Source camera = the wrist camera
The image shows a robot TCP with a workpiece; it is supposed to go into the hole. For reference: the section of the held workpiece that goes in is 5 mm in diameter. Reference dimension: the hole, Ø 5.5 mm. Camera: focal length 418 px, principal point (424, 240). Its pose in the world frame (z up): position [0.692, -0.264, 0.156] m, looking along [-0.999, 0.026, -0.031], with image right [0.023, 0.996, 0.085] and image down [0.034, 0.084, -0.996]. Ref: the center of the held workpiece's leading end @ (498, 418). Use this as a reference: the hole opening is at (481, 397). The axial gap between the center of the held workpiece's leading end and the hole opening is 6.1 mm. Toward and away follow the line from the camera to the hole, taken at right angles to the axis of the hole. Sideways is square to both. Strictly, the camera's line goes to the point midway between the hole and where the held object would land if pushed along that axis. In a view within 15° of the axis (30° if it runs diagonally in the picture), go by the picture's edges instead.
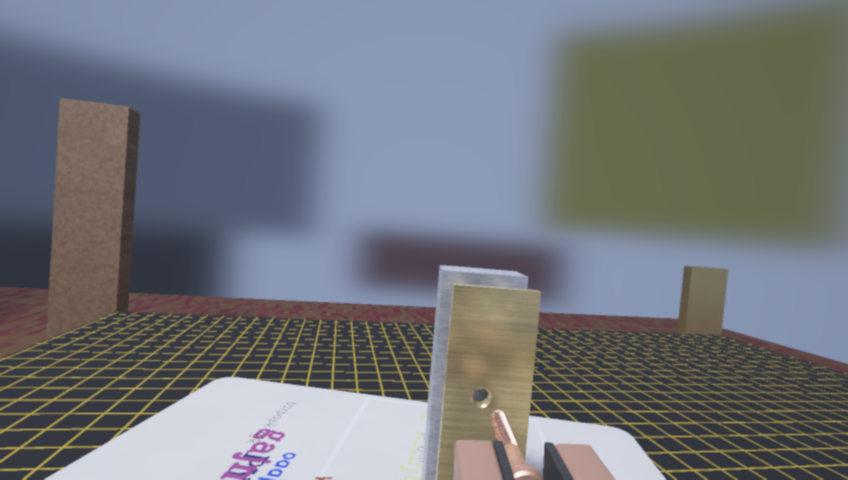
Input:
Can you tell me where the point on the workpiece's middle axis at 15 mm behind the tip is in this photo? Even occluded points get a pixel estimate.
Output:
(508, 444)
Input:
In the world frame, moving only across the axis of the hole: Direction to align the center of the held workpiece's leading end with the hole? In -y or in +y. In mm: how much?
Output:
5 mm -y
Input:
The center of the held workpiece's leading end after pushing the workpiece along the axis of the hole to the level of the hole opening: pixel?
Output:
(494, 409)
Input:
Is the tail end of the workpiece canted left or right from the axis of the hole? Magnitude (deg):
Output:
2 deg left
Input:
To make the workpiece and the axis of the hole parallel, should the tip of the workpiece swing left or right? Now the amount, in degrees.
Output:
2 deg left
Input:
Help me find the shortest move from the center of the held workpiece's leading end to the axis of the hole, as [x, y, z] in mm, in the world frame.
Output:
[0.0, -4.6, 3.4]
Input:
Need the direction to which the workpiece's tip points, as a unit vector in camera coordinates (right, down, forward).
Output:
[0.01, -0.03, 1.00]
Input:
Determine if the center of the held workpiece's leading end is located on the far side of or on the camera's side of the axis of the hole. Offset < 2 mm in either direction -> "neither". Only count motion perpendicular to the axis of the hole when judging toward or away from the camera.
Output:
Far side
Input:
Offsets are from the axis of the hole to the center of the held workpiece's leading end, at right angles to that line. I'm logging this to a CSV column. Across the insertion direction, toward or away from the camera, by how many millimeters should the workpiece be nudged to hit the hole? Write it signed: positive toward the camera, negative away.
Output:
5
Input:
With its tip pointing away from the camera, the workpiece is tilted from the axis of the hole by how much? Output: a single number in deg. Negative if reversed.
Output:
1
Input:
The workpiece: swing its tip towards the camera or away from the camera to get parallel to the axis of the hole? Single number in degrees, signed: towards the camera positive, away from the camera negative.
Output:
1
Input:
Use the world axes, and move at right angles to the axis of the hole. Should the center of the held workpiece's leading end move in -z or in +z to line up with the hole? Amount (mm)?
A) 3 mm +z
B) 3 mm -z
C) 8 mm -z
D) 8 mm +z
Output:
A
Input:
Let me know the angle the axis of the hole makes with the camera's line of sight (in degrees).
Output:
24
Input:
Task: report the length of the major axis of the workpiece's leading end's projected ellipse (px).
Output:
16
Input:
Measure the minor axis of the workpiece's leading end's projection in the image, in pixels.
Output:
16
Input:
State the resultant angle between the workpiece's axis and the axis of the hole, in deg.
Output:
2
